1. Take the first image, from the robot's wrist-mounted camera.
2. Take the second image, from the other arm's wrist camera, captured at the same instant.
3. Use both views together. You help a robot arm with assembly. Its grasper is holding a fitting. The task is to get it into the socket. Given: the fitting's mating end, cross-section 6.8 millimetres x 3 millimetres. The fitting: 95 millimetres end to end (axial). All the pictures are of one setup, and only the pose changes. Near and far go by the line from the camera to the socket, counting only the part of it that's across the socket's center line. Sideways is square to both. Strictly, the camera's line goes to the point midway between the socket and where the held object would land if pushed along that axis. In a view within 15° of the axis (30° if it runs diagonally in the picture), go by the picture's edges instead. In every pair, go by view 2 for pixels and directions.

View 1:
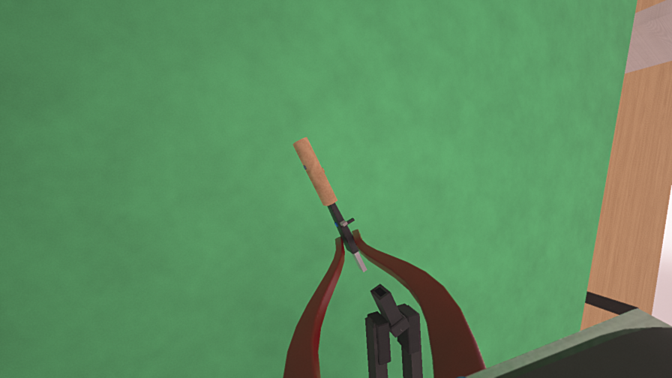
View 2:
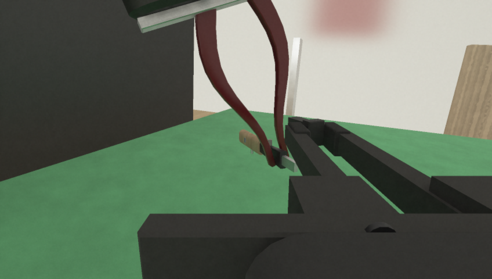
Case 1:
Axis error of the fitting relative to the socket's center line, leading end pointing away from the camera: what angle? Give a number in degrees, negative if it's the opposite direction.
0

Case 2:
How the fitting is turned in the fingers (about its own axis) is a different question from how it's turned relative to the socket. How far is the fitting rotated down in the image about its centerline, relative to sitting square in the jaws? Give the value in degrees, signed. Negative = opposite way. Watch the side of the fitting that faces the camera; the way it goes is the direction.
-20

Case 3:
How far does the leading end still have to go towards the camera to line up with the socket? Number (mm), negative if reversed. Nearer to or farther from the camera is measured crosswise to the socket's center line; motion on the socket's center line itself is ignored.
17
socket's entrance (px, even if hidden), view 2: [292, 125]
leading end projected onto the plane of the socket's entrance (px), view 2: [296, 167]
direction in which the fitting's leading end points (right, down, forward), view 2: [0.39, 0.20, -0.90]

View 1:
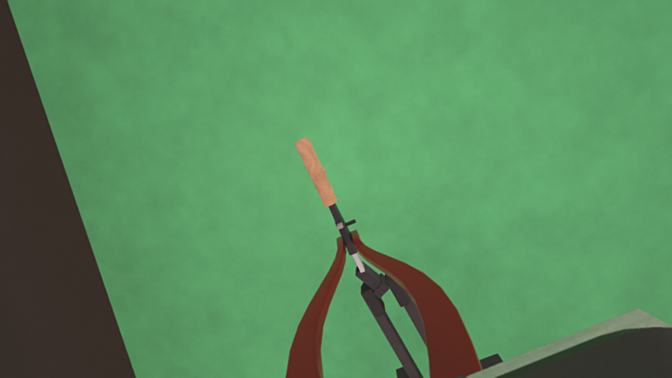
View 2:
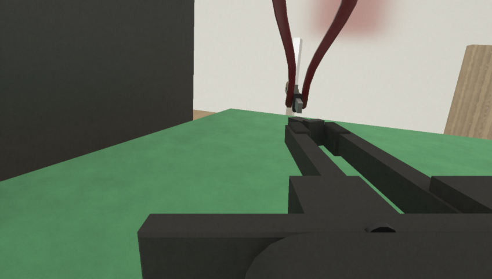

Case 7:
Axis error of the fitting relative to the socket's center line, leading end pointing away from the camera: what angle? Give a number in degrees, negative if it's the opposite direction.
-25

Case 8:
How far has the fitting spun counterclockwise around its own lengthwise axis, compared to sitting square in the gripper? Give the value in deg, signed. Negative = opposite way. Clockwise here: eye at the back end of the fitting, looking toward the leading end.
-3

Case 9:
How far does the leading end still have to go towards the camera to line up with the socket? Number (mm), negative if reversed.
2
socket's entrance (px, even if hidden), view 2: [292, 125]
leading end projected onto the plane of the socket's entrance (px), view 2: [300, 108]
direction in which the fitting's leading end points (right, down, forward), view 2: [-0.09, 0.30, -0.95]

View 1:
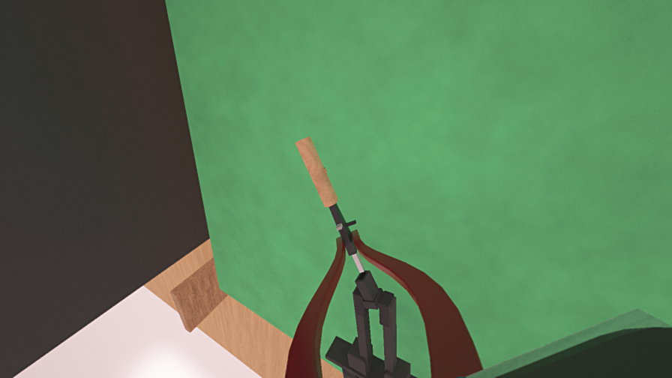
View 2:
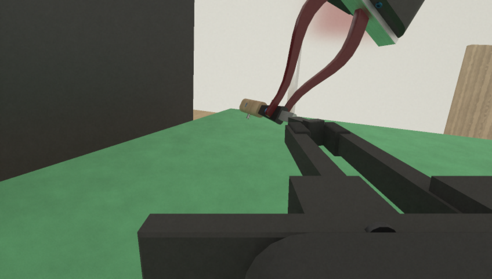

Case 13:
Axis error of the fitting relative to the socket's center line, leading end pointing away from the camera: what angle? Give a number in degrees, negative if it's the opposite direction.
-2

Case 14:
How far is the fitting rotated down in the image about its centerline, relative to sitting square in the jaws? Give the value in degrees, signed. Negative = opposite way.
9

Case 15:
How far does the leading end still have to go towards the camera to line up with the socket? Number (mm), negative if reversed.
4
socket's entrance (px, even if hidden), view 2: [292, 125]
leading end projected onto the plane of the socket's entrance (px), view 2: [300, 120]
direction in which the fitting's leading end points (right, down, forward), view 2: [0.35, 0.19, -0.92]

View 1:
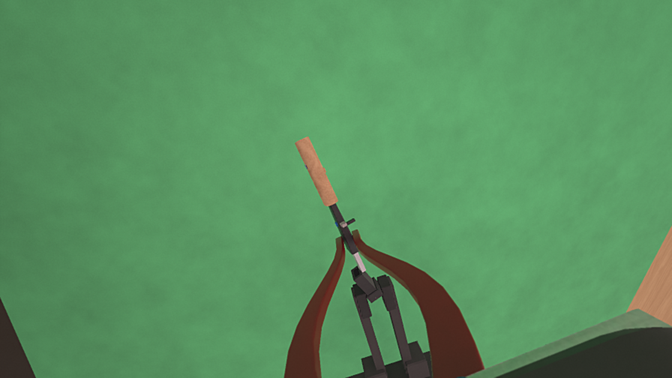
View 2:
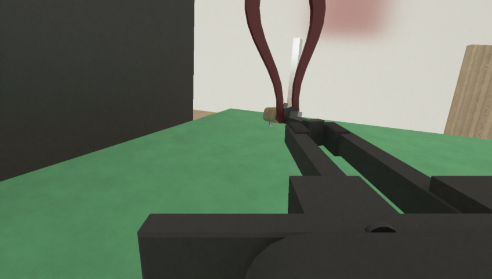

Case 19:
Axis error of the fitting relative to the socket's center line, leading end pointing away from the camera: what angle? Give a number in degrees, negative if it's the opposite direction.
-16

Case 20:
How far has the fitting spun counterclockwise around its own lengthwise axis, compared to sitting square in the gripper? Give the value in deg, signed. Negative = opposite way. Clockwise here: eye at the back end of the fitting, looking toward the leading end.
15

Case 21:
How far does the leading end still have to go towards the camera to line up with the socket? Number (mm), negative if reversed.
4
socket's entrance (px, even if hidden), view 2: [292, 125]
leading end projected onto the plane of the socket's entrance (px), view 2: [301, 117]
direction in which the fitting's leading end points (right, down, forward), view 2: [0.14, 0.09, -0.99]

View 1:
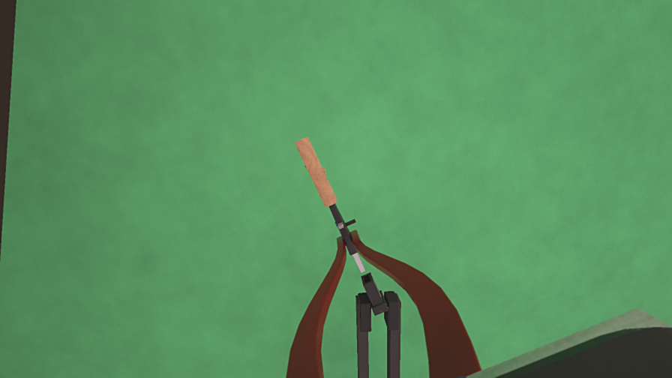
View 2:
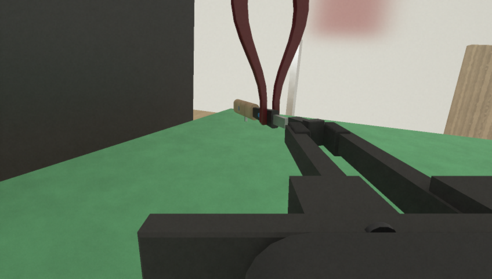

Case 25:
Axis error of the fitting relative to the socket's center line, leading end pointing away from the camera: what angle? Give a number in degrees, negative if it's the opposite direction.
0

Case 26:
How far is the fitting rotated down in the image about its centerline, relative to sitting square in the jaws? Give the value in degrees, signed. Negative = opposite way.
0

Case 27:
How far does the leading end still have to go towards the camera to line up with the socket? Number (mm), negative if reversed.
0
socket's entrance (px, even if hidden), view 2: [292, 125]
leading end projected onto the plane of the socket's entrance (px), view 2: [292, 125]
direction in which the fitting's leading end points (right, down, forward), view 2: [0.38, 0.21, -0.90]

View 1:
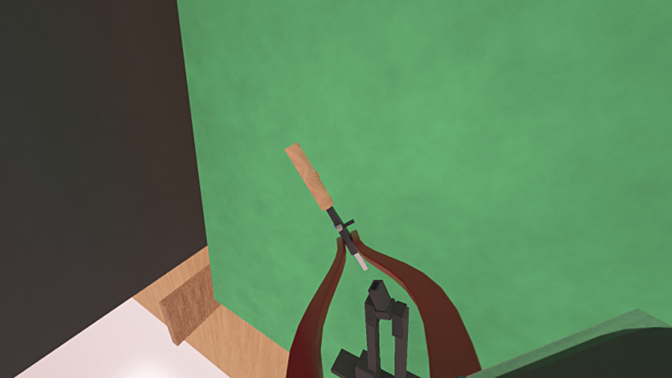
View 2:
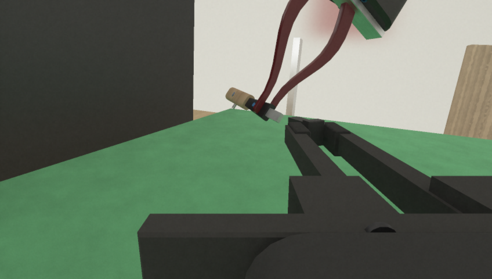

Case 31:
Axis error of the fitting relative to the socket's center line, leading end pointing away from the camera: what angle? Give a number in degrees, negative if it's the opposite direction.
4

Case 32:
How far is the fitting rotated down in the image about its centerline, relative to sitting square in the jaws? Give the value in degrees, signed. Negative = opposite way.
0
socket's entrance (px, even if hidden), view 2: [292, 125]
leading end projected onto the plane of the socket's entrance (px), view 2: [293, 122]
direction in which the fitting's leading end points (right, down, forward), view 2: [0.41, 0.31, -0.86]
